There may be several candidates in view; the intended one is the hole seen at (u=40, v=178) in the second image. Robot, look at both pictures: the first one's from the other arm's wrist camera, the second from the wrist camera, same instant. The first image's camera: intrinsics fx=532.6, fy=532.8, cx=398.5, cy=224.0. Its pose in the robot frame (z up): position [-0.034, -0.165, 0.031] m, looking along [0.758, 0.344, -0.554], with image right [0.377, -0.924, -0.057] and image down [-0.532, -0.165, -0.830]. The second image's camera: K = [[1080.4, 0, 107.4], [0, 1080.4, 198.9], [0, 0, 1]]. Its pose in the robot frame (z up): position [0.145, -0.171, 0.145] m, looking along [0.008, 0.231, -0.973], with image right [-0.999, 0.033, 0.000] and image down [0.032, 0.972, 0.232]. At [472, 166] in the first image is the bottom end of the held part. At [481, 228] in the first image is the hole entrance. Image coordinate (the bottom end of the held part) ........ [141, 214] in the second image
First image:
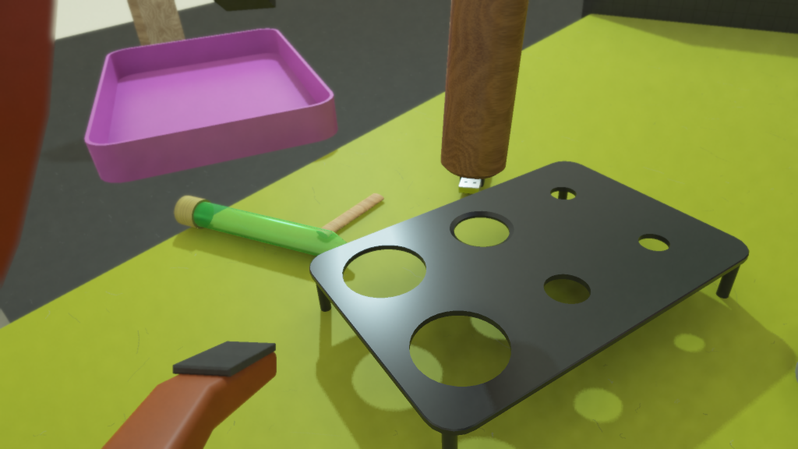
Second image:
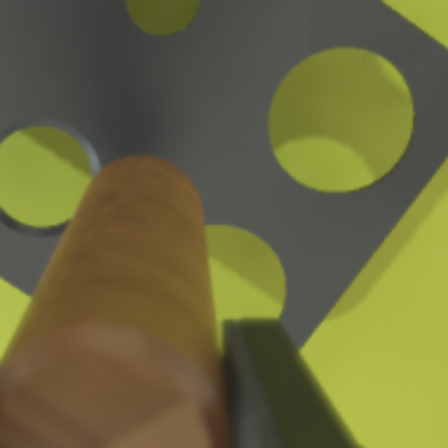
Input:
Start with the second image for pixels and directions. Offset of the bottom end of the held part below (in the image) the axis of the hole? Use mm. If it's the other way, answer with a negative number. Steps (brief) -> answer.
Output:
Tip at [141, 214], hole at [40, 178]
Gap along the axis ≈ 42.9 mm
Pushed straight in, it lands at [136, 170]
Its miss has a component of 8.4 px toward the top of the picture
Scale that way ≈ 4.1 px/mm
Offset = 8.4 / 4.1 = 2.0 mm
Final answer: -2.0

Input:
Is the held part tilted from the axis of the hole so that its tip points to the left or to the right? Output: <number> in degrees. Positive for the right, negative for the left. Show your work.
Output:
Tip at [141, 214]
50 mm back along its center line: [131, 275]
If it were straight, that would be at [151, 293]
The difference has a component of 20.4 px to the left
At about 6.47 px/mm, that's 20.4 / 6.47 = 3.2 mm
Its back end leans asin(3.2 / 50) = 4° that way, so its tip points to the right
Final answer: +4

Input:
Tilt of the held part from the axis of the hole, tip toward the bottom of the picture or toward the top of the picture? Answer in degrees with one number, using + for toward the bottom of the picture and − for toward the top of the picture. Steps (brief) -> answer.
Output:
Tip at [141, 214]
50 mm back along its center line: [131, 275]
If it were straight, that would be at [151, 293]
The difference has a component of 17.8 px toward the top of the picture
At about 6.18 px/mm, that's 17.8 / 6.18 = 2.9 mm
Its back end leans asin(2.9 / 50) = 3° that way, so its tip points toward the bottom of the picture
Final answer: +3
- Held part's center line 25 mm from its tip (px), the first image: [479, 102]
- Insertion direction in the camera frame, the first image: [0.06, 0.83, 0.55]
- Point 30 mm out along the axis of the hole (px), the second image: [32, 208]
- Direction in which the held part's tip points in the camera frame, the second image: [0.06, -0.17, 0.98]
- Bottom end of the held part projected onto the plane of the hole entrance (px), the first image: [470, 257]

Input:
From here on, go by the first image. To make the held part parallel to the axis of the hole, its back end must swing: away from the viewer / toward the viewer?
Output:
Toward

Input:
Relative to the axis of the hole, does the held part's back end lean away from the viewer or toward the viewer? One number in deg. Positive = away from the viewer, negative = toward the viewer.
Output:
+3

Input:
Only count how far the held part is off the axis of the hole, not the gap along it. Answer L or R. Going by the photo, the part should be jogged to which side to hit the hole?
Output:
R
